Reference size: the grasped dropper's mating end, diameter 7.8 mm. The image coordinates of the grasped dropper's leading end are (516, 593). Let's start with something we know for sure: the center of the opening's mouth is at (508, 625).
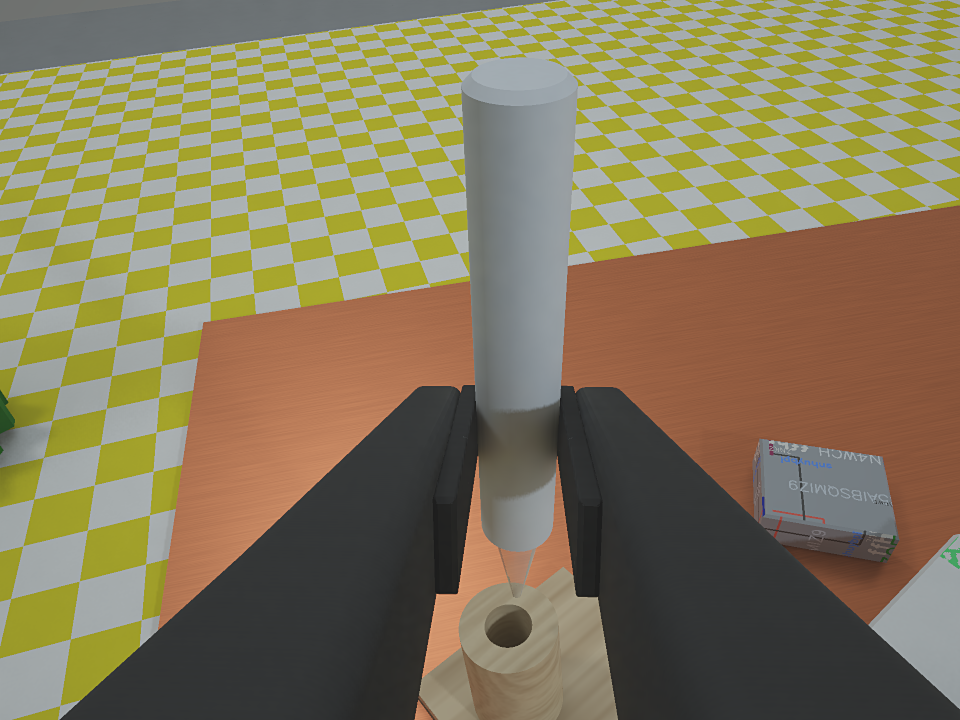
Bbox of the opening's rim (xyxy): [484, 604, 532, 647]
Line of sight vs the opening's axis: 32 deg
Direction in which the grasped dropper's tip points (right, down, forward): [0.02, 0.77, 0.64]
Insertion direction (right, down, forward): [0.10, 0.79, 0.60]
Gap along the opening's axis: 10 mm
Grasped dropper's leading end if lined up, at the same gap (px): (503, 592)
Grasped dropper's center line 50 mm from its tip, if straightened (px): (488, 364)
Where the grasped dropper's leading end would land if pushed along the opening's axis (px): (520, 626)
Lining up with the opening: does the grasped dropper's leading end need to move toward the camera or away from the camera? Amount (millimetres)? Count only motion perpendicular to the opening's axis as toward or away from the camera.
Away, 1 mm
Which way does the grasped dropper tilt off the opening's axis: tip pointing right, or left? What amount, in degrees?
Left, 4 deg
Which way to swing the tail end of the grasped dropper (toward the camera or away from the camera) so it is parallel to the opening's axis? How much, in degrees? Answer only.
Away, 3 deg
